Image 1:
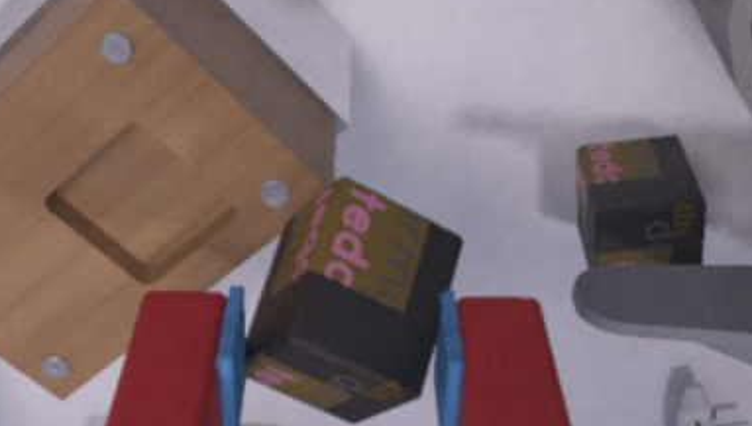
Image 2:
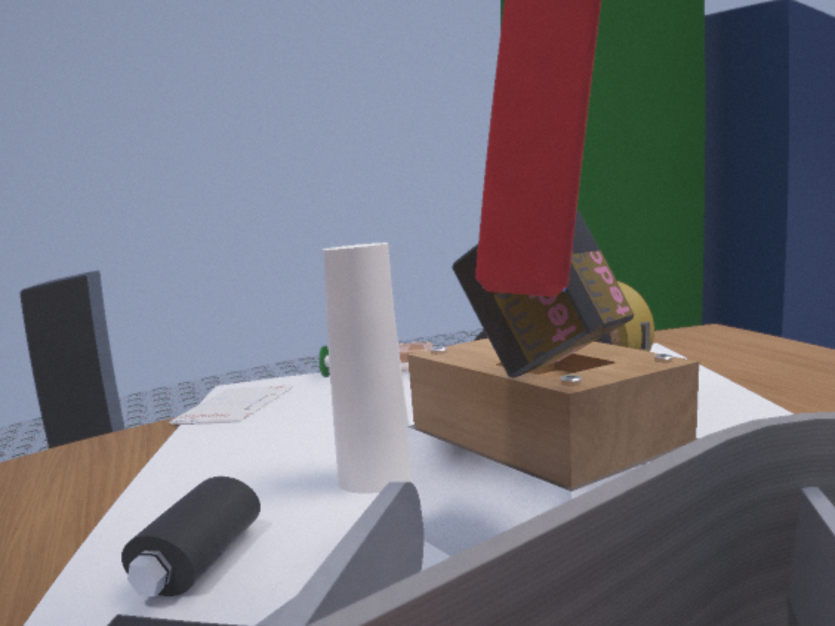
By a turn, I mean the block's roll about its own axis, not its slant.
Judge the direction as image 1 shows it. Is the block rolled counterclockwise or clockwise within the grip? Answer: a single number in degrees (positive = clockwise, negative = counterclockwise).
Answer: 26.0

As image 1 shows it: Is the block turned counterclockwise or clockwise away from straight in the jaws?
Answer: clockwise
